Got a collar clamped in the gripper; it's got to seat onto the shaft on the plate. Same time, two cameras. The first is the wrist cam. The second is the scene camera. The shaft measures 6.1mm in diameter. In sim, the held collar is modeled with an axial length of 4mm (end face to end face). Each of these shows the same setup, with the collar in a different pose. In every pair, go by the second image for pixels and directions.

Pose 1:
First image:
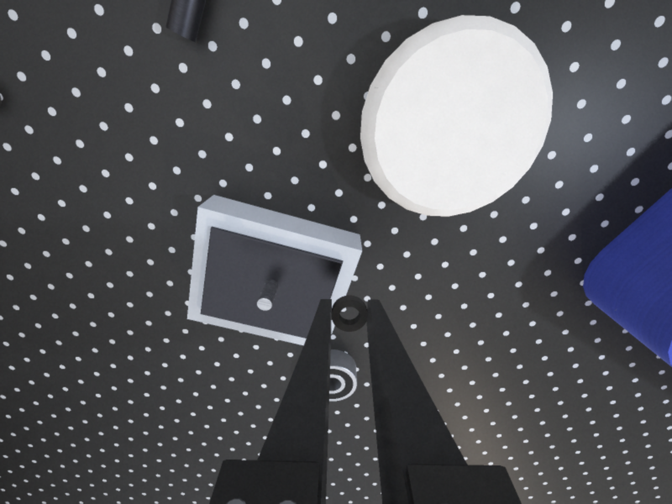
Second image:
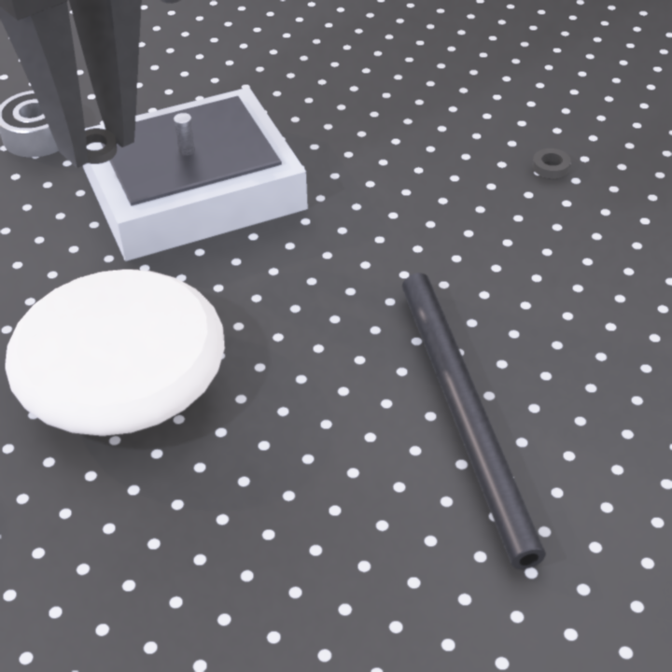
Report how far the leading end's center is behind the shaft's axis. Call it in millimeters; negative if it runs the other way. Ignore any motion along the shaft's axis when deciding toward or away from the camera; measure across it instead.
-14.1

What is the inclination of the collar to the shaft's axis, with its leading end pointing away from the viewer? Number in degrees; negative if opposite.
+7.1
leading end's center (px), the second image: (96, 150)
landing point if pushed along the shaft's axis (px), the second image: (97, 153)
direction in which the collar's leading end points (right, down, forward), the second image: [-0.06, 0.61, 0.79]

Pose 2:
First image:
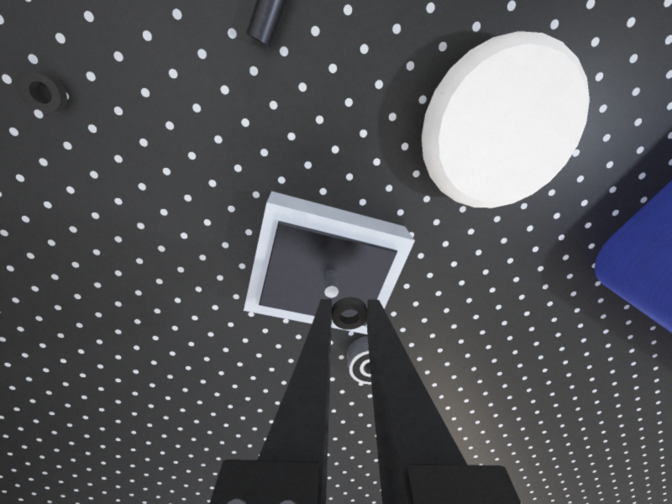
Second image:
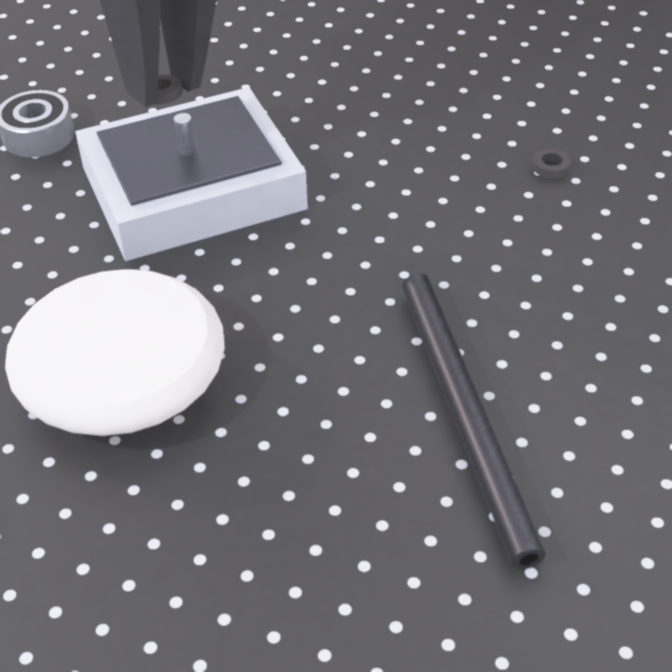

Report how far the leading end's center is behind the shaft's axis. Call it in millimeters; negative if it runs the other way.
-2.9

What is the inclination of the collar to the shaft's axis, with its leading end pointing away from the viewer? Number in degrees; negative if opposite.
-6.0
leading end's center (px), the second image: (162, 94)
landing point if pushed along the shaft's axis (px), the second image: (167, 124)
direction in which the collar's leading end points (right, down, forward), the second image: [0.09, 0.76, 0.65]
